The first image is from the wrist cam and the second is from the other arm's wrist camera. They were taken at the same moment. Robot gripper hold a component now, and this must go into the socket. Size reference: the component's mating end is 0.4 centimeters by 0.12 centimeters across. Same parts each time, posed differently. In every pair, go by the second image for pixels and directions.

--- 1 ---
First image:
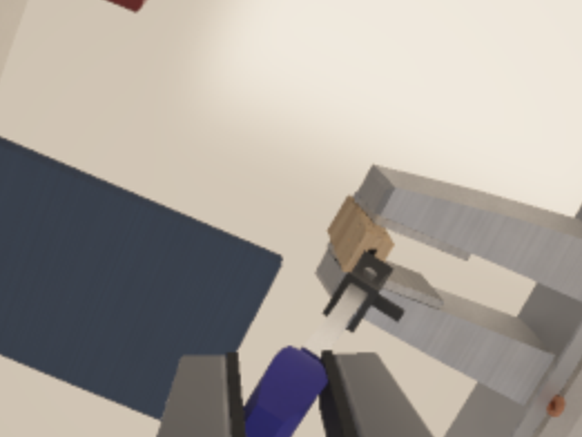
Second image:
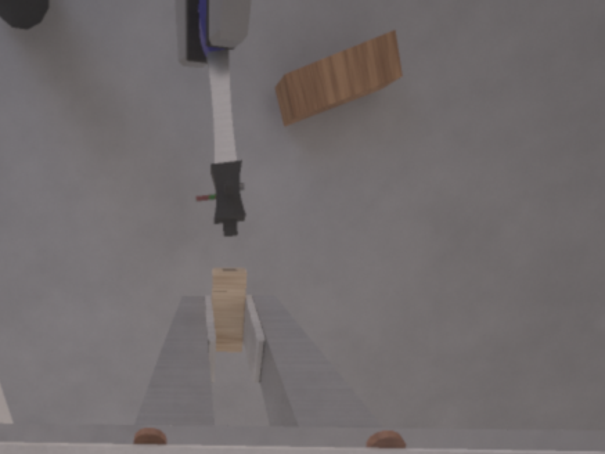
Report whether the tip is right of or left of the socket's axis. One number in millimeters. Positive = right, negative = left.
0
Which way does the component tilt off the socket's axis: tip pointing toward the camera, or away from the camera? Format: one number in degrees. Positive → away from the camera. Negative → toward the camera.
-20
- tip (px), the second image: [230, 236]

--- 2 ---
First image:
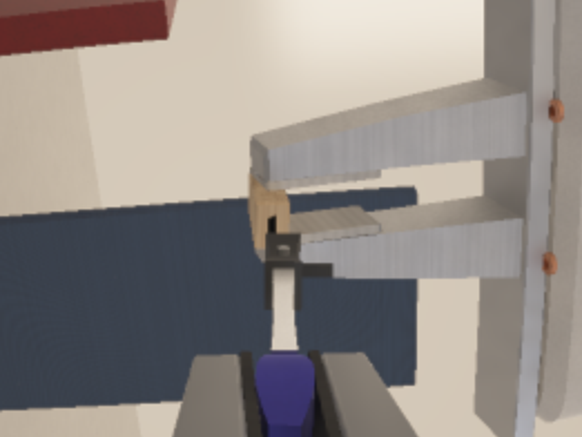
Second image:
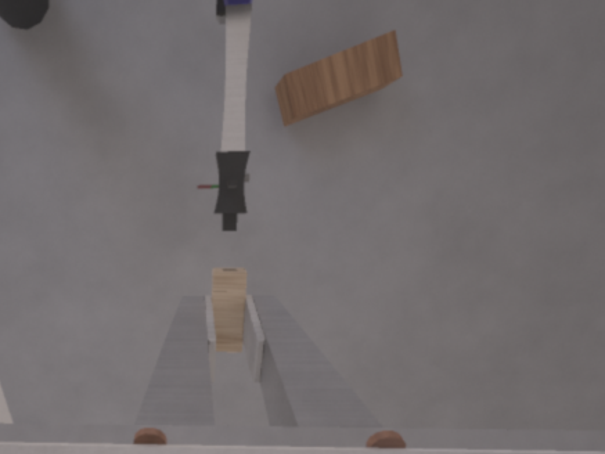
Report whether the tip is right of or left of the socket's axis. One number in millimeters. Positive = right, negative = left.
-1
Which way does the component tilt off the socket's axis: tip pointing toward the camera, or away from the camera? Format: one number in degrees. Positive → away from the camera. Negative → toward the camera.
-4
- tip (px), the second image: [229, 230]
